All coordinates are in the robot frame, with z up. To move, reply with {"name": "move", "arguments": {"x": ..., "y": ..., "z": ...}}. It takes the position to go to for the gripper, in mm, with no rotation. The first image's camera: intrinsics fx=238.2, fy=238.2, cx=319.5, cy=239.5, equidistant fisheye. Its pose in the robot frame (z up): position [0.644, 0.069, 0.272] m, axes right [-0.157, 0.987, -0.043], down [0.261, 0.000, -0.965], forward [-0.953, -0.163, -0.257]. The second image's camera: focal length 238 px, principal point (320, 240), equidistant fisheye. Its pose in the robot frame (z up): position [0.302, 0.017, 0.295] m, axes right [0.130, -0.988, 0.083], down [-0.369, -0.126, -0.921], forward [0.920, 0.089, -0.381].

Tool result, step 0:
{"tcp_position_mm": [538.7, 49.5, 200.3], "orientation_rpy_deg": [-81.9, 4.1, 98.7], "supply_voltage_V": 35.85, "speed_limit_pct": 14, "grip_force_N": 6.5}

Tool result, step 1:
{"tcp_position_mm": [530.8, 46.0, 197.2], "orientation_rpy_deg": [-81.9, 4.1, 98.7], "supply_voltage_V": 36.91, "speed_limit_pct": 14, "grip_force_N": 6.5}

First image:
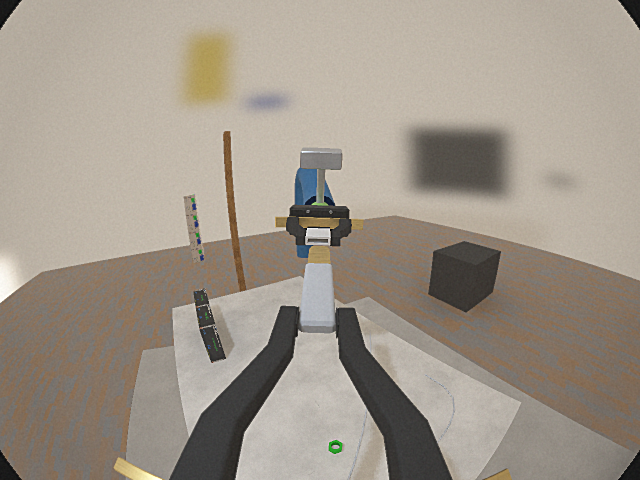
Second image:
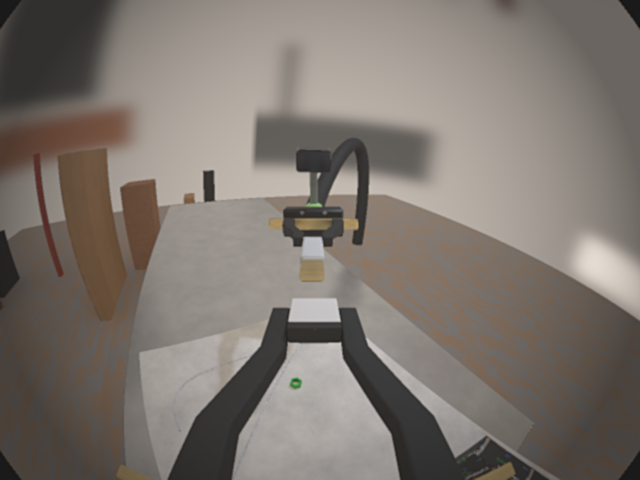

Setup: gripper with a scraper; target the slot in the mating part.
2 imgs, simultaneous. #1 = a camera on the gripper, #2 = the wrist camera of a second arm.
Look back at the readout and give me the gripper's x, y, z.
[530.8, 46.0, 197.2]
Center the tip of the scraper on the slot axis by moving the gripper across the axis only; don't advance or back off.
{"name": "move", "arguments": {"x": 530.4, "y": 43.9, "z": 192.7}}
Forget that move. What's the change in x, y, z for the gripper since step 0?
[-7.9, -3.5, -3.1]
